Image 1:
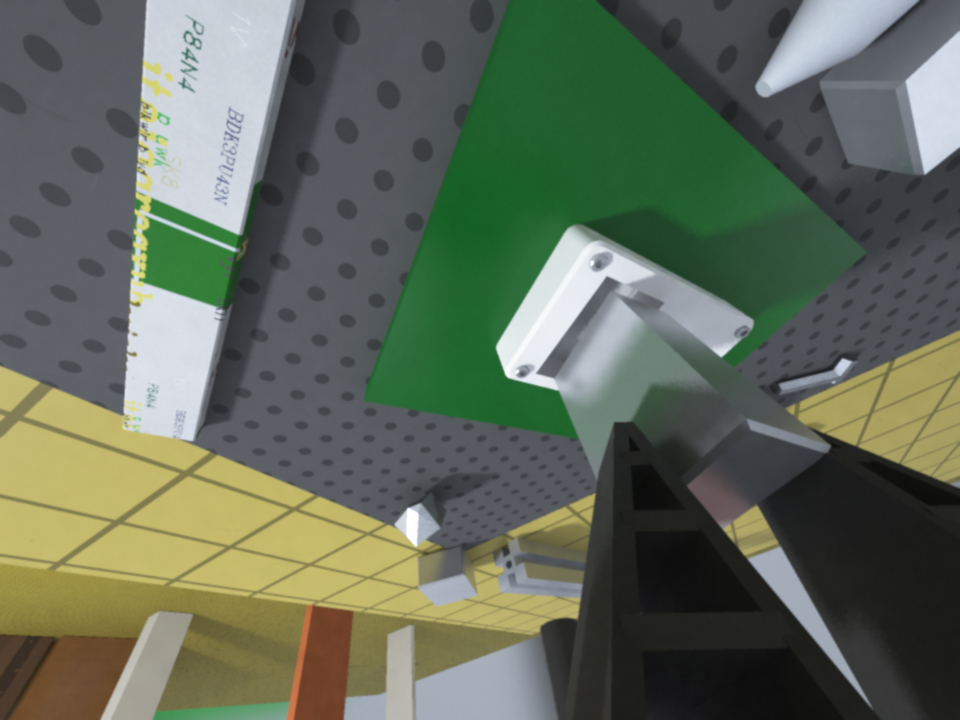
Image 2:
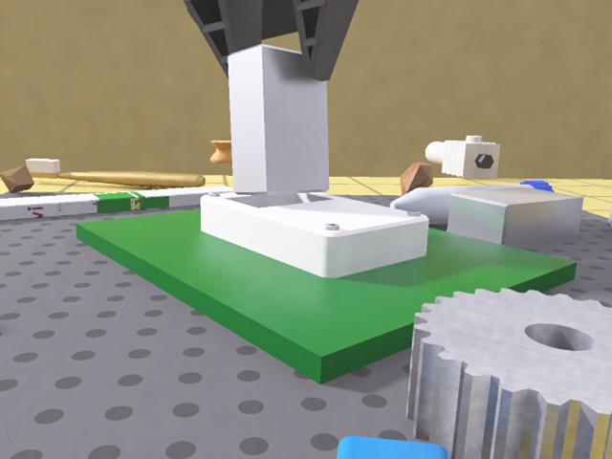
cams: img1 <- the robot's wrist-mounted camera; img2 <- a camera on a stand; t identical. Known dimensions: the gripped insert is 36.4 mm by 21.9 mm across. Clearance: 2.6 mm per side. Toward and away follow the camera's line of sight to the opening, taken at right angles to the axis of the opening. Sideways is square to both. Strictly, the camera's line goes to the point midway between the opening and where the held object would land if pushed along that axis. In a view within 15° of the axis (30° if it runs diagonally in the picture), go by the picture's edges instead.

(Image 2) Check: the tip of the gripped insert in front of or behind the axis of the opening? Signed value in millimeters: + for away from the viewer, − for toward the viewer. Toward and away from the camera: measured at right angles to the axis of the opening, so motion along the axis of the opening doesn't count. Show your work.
Image 2: tip at (282, 193), opening at (278, 198)
Image 1: tip at (605, 345), opening at (597, 339)
Let g be the gap along the axis, d the offset away from image 2's camera, and s the offset to the right in image 2
s ≈ 1.5 mm
In image 2 it looks 2.2 mm out along the axis: 0.98 g + 0.17 d = 2.2
In image 1 it looks 3.4 mm out along the axis: 0.73 g - 0.66 d + 0.17 s = 3.4
Solving: g = 2.6 mm, d = -1.9 mm
Final answer: -1.9

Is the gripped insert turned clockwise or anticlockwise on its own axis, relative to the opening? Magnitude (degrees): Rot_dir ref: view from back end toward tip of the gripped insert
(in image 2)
anticlockwise, 3°

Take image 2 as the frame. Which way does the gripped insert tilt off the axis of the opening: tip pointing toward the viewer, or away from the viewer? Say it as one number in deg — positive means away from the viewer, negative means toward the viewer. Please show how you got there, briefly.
If it were straight, the gripped insert would be seen about 81° from end-on
It's seen about 89° from end-on
Its back end leans 89 - 81 = 8° away from the viewer, so its tip points toward the viewer
Final answer: -8

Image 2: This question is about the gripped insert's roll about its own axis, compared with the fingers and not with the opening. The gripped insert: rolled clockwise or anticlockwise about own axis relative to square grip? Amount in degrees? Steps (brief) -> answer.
Across its tip, its midline runs from (251, 194) to (310, 192)
Square in the fingers, that would run from (264, 194) to (298, 192)
So it's rolled about 22° clockwise
Final answer: clockwise, 22°

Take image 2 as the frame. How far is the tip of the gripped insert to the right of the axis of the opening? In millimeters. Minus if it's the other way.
+1.5

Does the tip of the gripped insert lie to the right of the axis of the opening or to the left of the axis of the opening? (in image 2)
right

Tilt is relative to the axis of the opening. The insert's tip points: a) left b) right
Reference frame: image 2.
b

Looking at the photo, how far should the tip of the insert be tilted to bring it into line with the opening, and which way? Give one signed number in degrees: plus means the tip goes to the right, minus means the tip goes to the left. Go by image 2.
-3°

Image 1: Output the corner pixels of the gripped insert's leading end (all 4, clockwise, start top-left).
(610, 293), (658, 312), (601, 389), (557, 375)

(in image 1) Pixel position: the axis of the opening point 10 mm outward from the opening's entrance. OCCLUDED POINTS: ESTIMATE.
(610, 357)

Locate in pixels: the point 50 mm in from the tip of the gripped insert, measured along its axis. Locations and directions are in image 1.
(691, 461)

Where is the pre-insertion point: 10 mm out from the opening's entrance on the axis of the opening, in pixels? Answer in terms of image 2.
(279, 176)

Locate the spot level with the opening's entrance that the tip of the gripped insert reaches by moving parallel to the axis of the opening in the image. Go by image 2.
(282, 199)

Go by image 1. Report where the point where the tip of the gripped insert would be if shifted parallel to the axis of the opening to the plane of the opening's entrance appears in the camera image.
(602, 341)

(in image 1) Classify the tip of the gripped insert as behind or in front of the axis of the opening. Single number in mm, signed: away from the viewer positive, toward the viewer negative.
+2.2
